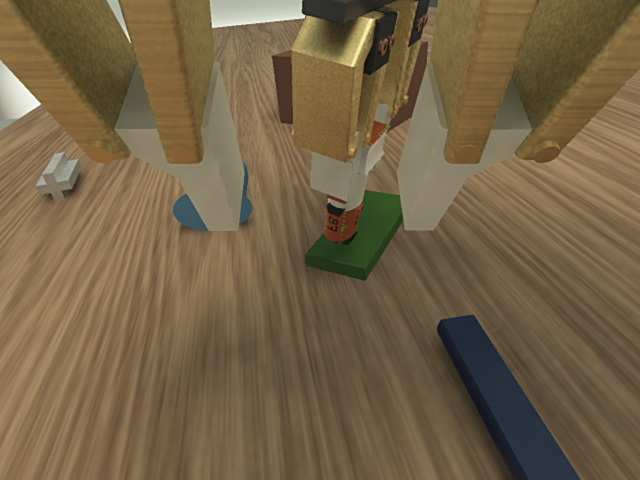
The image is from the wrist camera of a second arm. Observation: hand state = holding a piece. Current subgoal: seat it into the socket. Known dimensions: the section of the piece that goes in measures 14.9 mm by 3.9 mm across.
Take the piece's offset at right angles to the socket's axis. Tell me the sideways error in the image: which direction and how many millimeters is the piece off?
Left, 6 mm
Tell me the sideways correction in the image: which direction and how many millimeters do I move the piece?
Right, 6 mm
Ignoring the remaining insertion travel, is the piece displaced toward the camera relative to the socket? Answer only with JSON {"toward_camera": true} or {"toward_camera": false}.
{"toward_camera": true}
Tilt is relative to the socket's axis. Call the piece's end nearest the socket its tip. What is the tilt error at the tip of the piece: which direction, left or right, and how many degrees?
Left, 10°
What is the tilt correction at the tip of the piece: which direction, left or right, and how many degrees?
Right, 10°
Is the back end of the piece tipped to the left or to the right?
right
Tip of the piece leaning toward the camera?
No
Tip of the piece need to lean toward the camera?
Yes
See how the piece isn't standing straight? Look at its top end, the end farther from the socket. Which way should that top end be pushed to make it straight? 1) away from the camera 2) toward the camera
1
